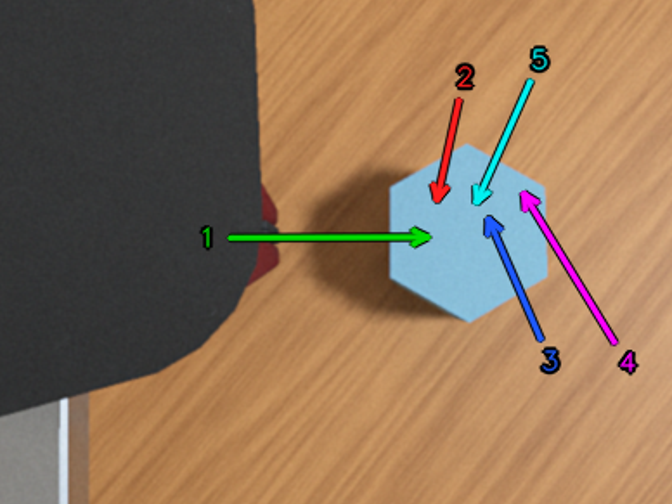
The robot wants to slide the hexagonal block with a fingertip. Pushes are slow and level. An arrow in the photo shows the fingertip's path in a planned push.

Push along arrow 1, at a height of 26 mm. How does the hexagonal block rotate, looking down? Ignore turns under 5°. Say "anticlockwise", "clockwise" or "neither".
neither
